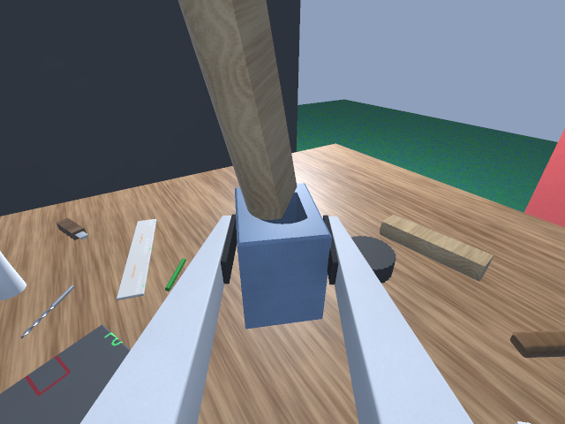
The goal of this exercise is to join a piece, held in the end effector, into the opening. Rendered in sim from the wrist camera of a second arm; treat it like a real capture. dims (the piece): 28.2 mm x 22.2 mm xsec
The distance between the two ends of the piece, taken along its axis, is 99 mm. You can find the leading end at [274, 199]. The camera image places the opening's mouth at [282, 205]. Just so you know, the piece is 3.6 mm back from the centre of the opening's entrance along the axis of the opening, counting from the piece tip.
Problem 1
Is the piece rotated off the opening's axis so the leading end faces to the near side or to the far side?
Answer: far side

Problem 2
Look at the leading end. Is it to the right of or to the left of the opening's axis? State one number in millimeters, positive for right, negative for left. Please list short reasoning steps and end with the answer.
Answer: Leading end at [274, 199], opening at [282, 205]
Gap along the axis ≈ 3.6 mm
Pushed straight in, it lands at [274, 206]
Its miss has a component of 7.9 px left
Scale that way ≈ 2.01 px/mm
Offset = 7.9 / 2.01 = 3.9 mm
So: -3.9

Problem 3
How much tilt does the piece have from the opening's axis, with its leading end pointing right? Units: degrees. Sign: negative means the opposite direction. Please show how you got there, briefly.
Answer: Leading end at [274, 199]
50 mm back along its center line: [250, 99]
If it were straight, that would be at [273, 91]
The difference has a component of 21.8 px left
At about 2.57 px/mm, that's 21.8 / 2.57 = 8.5 mm
Its tail end leans asin(8.5 / 50) = 10° that way, so its leading end points right
So: 10

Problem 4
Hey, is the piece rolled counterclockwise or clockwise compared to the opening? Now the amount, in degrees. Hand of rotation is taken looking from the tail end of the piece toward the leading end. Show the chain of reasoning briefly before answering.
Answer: Across its leading end, its midline runs from [254, 197] to [295, 202]
Matched to the opening, that would run from [252, 205] to [296, 194]
So it's rolled about 29° clockwise
So: 29° clockwise

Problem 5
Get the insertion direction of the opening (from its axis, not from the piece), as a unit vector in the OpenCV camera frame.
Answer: [0.00, 0.85, 0.53]
